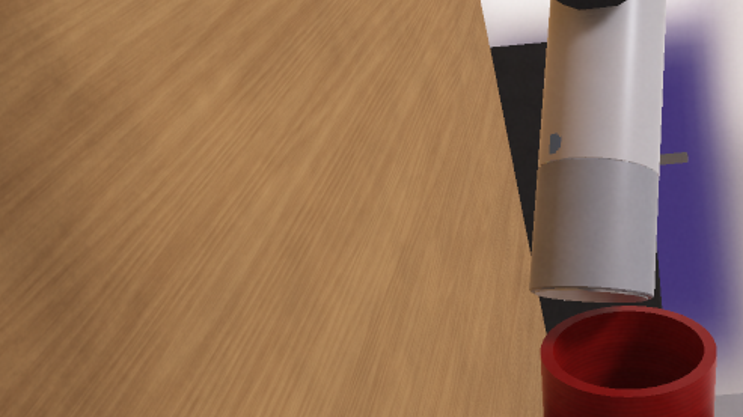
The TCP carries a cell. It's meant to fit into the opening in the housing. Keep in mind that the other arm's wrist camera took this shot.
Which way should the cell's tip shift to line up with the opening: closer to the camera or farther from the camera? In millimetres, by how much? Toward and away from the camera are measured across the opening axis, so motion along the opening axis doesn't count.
closer, 4 mm
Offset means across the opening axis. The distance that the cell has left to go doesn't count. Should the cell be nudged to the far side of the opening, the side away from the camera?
No
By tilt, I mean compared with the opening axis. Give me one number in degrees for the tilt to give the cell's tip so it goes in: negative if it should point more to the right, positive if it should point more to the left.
-4°
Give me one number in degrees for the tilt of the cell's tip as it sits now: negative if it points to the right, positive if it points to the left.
+4°
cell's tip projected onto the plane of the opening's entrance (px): [592, 330]
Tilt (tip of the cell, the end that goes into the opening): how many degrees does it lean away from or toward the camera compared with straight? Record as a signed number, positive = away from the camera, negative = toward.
-33°
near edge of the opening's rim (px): [631, 389]
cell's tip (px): [591, 296]
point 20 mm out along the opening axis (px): [628, 176]
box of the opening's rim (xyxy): [553, 311, 704, 388]
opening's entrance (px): [628, 346]
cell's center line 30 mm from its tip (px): [605, 51]
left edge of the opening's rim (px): [553, 347]
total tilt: 33°
